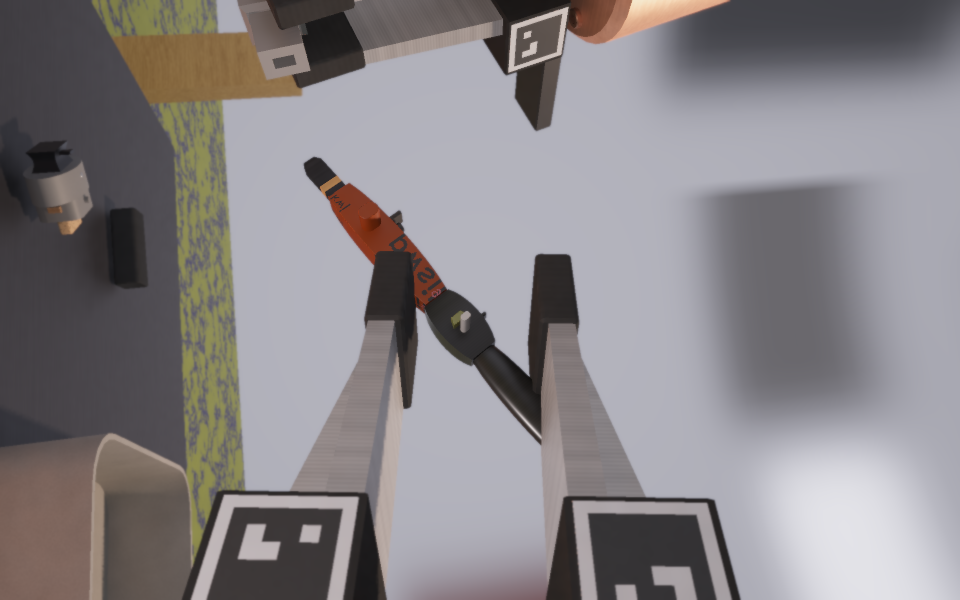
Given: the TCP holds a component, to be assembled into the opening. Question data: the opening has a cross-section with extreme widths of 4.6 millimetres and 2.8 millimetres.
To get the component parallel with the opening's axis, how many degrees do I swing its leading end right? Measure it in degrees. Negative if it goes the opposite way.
+24.1
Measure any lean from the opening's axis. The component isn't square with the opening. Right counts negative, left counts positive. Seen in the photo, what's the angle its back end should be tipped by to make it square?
24.1°
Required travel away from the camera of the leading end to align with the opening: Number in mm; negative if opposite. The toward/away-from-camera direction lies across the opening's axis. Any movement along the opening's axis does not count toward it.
-1.1
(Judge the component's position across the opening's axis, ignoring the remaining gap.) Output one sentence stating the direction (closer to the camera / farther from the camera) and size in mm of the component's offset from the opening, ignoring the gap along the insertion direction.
The component is 1.1 mm farther from the camera.
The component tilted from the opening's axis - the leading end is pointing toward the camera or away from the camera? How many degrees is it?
Toward, 1.6 deg
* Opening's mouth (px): [284, 61]
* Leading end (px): [309, 161]
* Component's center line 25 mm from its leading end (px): [387, 248]
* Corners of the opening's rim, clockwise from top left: [272, 59], [293, 54], [296, 64], [275, 69]
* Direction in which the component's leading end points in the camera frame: [-0.65, -0.70, 0.28]
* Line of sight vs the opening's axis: 43.5 deg
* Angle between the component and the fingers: 47.4 deg
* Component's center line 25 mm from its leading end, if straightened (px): [335, 268]
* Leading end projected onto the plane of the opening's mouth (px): [285, 65]
